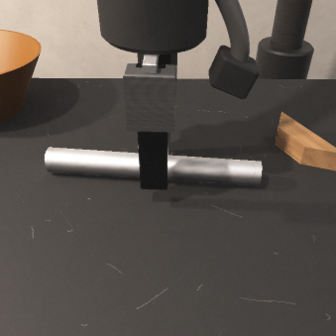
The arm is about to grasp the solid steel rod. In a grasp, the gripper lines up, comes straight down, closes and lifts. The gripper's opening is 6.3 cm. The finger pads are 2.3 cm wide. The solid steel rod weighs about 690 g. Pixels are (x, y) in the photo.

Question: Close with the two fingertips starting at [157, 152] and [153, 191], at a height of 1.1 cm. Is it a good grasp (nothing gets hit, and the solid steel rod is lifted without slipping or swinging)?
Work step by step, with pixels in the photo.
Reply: Way in: clear.
The fingers overlap it by 1.3 cm from their tips.
Width at the pads: 2.4 cm
Once gripped, the pads press on it head-on.
Weight: about 690 g
Center of mass: [154, 166], 0.1 cm horizontally from the middle of where it's gripped
The pads can hold that.
Answer: Yes.
